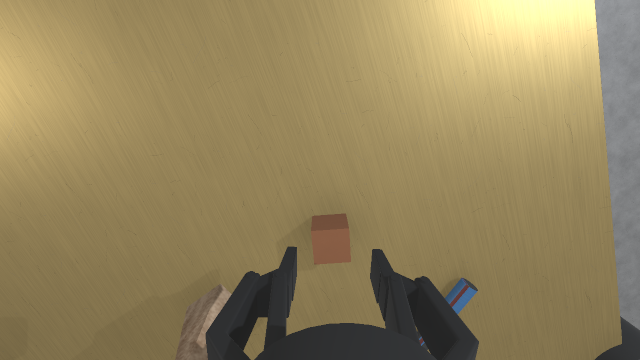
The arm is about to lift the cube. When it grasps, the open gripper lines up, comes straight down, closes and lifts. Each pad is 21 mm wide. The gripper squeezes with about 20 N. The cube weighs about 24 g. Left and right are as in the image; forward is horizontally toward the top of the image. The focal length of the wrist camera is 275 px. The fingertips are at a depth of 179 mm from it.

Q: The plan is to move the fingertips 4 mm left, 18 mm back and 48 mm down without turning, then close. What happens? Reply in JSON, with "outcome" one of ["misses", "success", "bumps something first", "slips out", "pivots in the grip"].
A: {"outcome": "success"}

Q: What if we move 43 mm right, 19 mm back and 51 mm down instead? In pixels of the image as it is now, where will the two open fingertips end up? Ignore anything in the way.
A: (354, 247) and (411, 249)

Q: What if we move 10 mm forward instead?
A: (296, 247) and (371, 249)
